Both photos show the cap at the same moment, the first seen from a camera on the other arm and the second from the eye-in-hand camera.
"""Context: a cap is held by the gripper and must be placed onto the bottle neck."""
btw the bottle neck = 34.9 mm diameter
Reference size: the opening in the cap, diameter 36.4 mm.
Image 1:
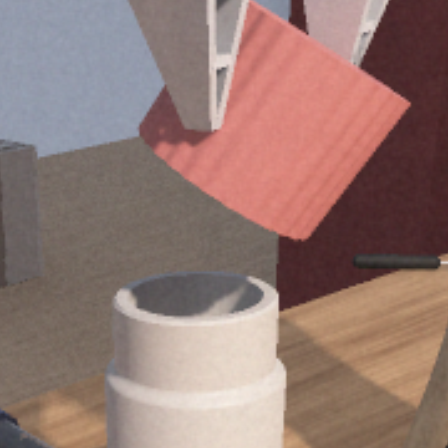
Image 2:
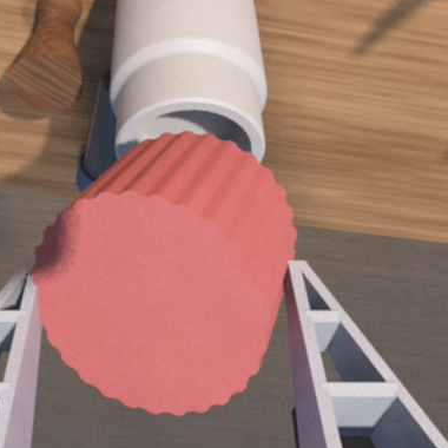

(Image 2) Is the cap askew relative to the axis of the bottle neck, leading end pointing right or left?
right
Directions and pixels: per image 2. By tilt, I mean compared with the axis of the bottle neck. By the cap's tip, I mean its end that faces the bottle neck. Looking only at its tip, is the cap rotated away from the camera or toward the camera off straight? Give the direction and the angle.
Away from the camera, 30°
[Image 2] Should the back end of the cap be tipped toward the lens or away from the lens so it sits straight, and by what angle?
Away from the lens, 30°
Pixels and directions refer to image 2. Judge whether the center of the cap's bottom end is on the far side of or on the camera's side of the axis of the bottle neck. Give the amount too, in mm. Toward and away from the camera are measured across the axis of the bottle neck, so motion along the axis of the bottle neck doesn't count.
camera's side, 6.5 mm
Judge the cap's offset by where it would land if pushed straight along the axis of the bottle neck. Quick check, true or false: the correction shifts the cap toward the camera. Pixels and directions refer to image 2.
False
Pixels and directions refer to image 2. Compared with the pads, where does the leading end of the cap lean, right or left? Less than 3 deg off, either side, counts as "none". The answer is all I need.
right
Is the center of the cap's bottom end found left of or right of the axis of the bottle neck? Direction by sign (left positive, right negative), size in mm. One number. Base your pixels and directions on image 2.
-0.5
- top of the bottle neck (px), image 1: (194, 294)
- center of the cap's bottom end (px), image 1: (223, 181)
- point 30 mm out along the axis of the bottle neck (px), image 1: (196, 152)
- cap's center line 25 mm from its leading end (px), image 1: (302, 66)
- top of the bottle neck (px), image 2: (190, 152)
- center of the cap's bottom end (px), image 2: (194, 226)
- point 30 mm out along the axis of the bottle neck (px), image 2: (193, 266)
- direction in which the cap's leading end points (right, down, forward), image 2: [0.32, -0.29, 0.90]
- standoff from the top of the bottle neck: 24.9 mm
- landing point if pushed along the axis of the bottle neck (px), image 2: (191, 133)
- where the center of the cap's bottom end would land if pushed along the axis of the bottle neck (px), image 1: (220, 300)
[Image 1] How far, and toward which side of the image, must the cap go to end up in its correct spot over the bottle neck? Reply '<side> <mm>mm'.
left 5.3mm
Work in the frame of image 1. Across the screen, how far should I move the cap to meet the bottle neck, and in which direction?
5.3 mm to the left
